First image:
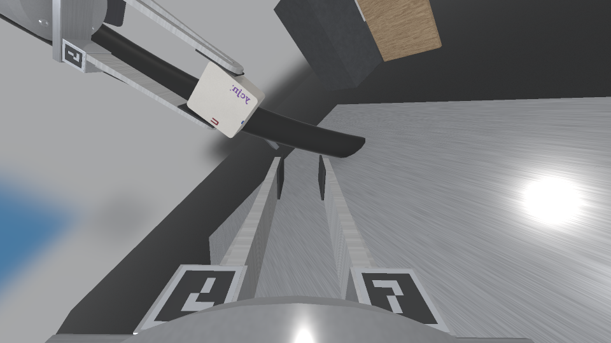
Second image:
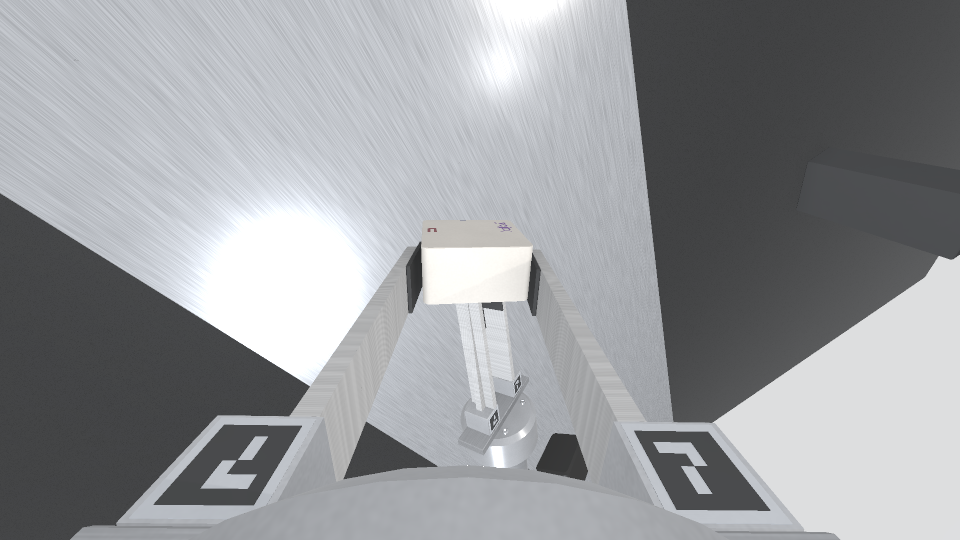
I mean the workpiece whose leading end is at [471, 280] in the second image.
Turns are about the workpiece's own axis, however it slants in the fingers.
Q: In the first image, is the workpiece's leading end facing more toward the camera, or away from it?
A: toward
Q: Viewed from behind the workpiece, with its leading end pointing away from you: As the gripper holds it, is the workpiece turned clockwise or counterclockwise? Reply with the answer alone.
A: counterclockwise
